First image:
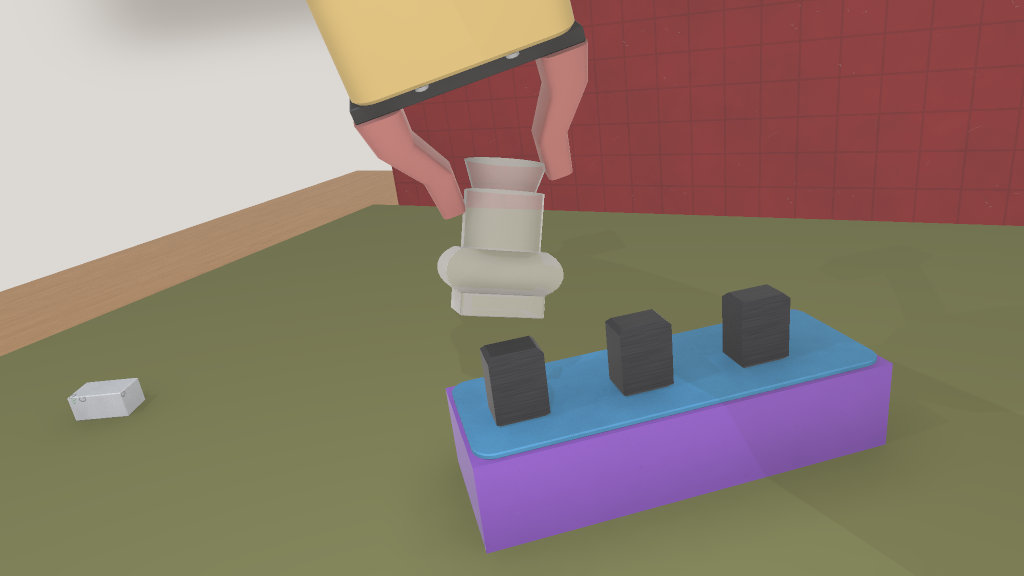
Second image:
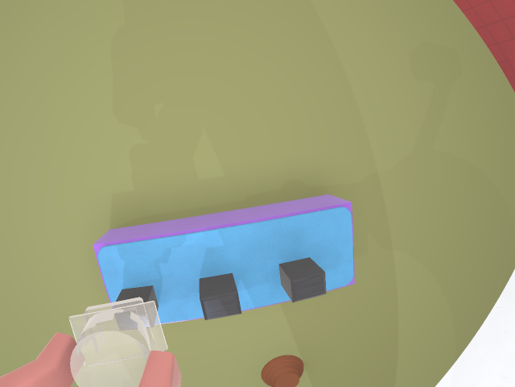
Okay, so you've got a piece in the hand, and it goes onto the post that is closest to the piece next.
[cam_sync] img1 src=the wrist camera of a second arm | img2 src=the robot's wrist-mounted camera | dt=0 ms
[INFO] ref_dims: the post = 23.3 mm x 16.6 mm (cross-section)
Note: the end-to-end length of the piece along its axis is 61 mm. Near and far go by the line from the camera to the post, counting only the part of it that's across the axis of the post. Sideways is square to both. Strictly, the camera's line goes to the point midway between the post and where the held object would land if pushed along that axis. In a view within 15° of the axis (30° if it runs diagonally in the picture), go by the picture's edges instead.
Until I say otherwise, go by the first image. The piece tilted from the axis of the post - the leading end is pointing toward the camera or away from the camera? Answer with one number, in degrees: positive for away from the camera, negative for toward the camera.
-16

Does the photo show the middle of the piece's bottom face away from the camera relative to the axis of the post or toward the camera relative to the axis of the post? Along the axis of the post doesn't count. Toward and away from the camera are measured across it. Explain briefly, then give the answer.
The first image: leading end at (495, 312), post at (510, 346)
The second image: leading end at (120, 324), post at (132, 320)
Let g be the gap along the axis, d the offset away from the first image's camera, and s the offset to the right in the first image
s ≈ -4.1 mm
In the first image it looks 14.5 mm out along the axis: 0.9 g + 0.43 d = 14.5
In the second image it looks 5.3 mm out along the axis: 0.57 g - 0.76 d - 0.32 s = 5.3
Solving: g = 13.7 mm, d = 5.0 mm
Final answer: Away

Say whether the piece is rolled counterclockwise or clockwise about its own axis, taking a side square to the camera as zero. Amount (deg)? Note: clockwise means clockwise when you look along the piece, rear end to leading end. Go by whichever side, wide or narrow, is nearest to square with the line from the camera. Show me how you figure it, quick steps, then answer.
Across its leading end, its midline runs from (455, 311) to (535, 314)
Square to the camera, that would run from (454, 310) to (537, 315)
So it's rolled about 13° counterclockwise
Final answer: 13° counterclockwise

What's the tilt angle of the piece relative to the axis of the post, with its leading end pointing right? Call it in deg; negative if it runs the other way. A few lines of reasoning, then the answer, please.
Leading end at (495, 312)
50 mm back along its center line: (504, 190)
If it were straight, that would be at (479, 194)
The difference has a component of 25.1 px right
At about 2.52 px/mm, that's 25.1 / 2.52 = 10.0 mm
Its rear end leans asin(10.0 / 50) = 12° that way, so its leading end points left
Final answer: -12

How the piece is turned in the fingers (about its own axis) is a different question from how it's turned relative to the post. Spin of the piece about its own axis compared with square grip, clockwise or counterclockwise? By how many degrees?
12° counterclockwise
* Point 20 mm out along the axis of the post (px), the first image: (504, 301)
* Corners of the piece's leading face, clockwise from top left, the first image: (450, 307), (527, 310), (544, 318), (460, 315)
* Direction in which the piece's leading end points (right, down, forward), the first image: [-0.07, 0.99, 0.08]
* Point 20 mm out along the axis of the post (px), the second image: (125, 338)
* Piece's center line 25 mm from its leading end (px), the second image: (117, 339)
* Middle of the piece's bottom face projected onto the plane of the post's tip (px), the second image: (124, 312)
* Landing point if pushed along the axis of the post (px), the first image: (500, 342)
